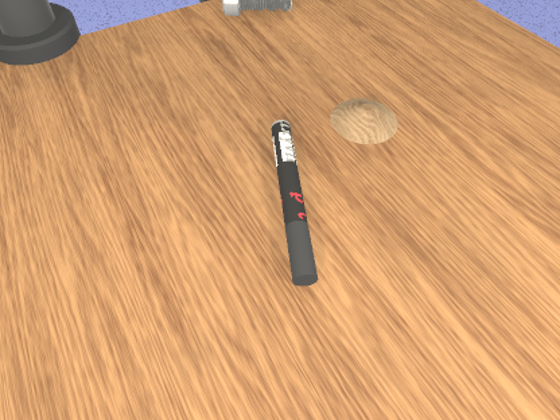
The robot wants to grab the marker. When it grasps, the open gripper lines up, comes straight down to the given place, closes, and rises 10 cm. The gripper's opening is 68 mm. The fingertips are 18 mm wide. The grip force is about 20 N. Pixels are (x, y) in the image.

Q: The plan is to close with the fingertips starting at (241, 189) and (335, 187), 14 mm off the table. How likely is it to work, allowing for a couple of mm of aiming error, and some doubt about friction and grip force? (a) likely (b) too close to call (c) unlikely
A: b
